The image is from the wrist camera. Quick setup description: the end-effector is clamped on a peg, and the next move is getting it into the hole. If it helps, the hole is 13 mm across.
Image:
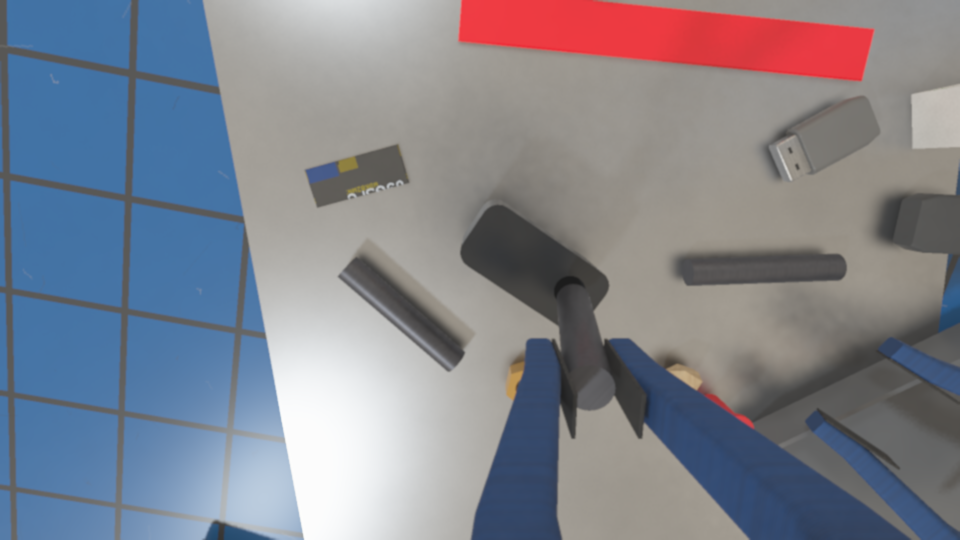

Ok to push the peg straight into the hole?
No. Tilt the peg's rear end 7° right and 3° up in the image, pivoting on its tip. Shift the peg 0.5 mm right and 0.7 mm up in the image. Then guide it straight in.
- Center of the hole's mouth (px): x=569, y=291
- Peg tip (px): x=573, y=299
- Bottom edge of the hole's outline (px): x=569, y=306
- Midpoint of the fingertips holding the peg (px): x=578, y=356
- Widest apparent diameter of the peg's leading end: 33 px
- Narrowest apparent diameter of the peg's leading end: 31 px
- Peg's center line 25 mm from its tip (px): x=577, y=323
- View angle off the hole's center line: 18°
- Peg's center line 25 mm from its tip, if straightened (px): x=587, y=320
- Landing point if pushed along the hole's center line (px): x=568, y=292
